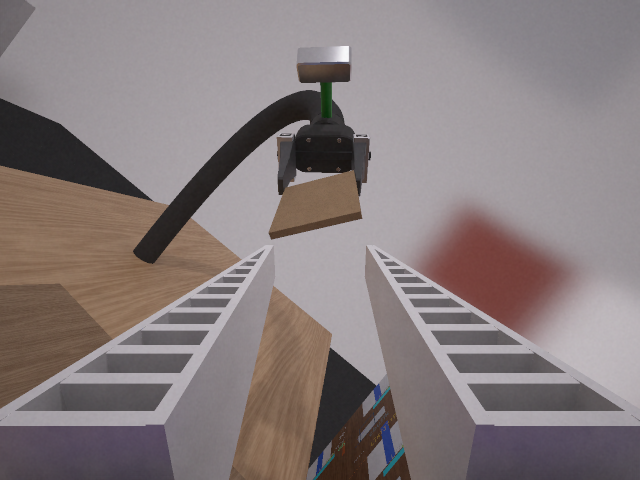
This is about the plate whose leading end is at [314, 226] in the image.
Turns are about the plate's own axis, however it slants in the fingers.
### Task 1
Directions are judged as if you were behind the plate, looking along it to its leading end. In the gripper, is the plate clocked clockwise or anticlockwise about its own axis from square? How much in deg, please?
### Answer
Clockwise, 15.5°
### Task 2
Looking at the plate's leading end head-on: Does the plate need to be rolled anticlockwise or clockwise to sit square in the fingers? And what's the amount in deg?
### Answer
Clockwise, 15.5°
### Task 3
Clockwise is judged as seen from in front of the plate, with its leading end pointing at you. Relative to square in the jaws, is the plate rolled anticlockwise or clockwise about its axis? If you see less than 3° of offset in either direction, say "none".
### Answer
Anticlockwise
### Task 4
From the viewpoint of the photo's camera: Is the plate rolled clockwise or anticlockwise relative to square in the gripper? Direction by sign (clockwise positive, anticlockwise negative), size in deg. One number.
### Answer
-15.5
